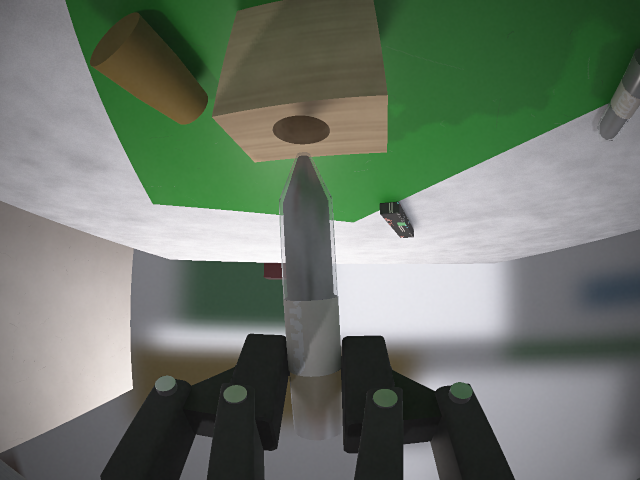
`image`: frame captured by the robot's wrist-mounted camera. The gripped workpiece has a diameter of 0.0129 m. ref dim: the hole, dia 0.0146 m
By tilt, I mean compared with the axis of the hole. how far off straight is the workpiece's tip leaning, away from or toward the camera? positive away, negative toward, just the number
-6°
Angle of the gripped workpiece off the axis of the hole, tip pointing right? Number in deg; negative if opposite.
-4
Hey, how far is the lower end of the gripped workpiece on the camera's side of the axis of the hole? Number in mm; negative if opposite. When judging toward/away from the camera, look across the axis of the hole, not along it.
-0.8
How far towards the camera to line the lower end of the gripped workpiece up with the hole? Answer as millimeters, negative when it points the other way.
0.8
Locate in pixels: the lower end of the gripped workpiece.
(303, 154)
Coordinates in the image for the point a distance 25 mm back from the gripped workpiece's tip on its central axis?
(308, 255)
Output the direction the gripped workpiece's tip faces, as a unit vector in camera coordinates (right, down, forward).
[-0.06, -1.00, 0.07]
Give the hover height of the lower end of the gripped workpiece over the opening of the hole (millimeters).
6.3
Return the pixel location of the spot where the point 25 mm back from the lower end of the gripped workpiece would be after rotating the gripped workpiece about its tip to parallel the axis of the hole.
(300, 254)
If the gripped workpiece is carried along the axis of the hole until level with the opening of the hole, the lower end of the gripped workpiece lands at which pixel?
(304, 132)
